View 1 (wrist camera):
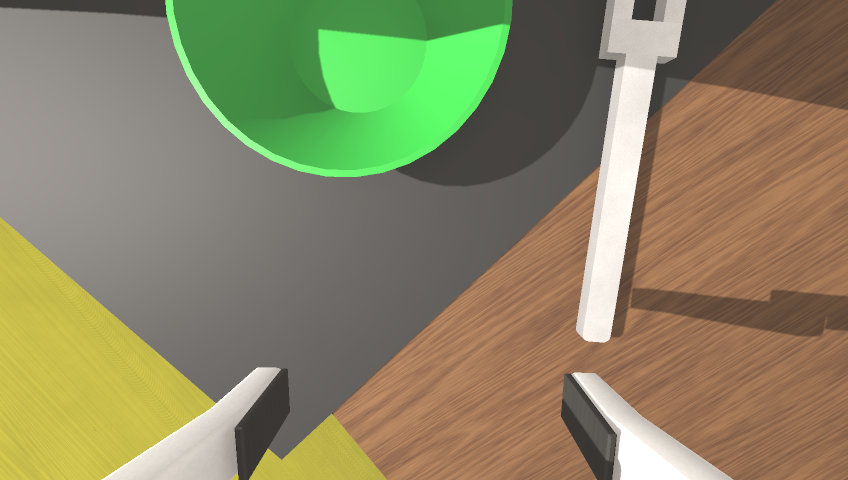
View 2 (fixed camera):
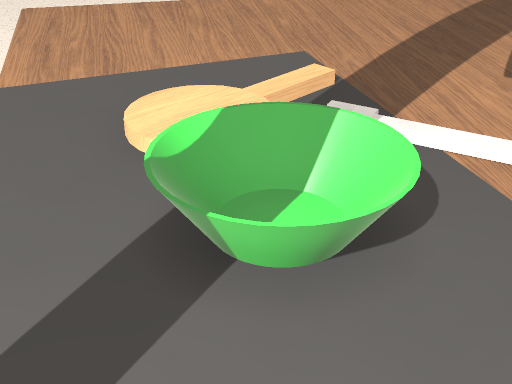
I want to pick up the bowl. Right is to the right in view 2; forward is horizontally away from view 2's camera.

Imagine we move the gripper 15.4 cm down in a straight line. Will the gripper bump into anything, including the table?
Yes.
